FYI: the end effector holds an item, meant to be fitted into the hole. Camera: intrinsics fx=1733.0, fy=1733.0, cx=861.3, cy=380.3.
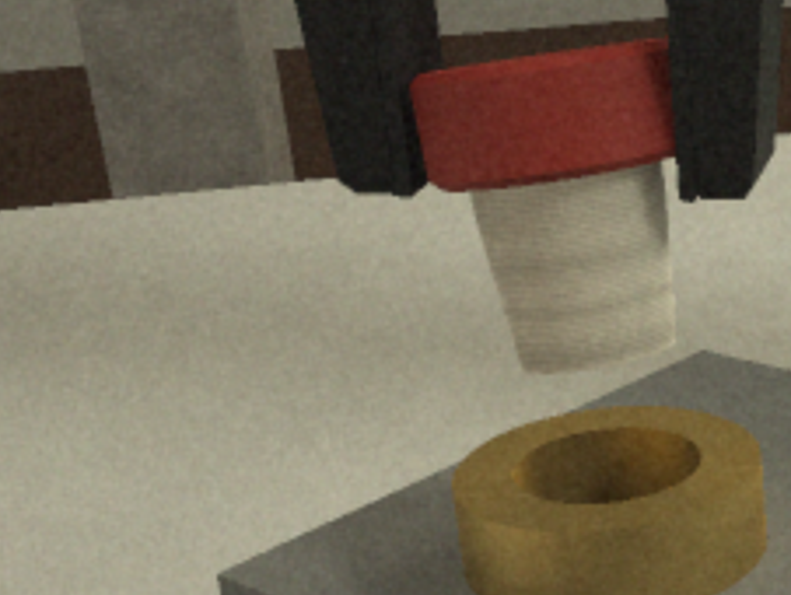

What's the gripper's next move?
Swing the item's top 4.2° right and 8.9° towards the camera, pivoting on its tip. Move the item 0.1 cm towards the camera. Then slide it straight in.
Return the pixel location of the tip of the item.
x=598, y=353
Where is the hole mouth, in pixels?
x=607, y=464
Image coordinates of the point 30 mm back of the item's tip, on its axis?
x=548, y=77
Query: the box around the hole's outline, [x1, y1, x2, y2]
[513, 427, 701, 504]
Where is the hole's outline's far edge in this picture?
x=604, y=428
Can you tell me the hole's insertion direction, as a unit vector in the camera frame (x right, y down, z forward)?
[0.04, 0.93, 0.36]
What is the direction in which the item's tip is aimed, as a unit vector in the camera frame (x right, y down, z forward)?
[0.14, 0.96, 0.23]
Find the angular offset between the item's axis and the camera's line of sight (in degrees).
79.2°
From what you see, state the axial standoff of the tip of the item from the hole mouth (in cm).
1.3 cm
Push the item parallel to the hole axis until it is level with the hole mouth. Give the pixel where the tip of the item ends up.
x=609, y=459
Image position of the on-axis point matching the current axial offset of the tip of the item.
x=596, y=356
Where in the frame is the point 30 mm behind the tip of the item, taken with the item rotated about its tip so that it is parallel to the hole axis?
x=569, y=80
